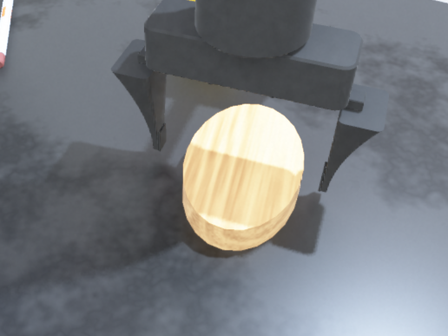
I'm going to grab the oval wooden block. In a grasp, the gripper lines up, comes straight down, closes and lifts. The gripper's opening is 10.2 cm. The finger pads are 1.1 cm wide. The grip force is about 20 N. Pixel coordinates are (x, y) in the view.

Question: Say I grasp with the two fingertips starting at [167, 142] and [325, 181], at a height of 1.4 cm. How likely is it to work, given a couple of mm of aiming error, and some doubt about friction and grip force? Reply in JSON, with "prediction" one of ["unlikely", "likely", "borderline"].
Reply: {"prediction": "likely"}
